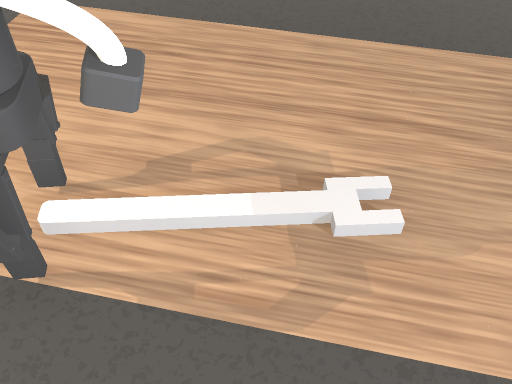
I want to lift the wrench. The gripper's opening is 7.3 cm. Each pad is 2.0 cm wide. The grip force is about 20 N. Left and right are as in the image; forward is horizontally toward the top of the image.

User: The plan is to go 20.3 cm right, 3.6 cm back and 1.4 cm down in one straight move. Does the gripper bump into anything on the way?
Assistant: Yes.
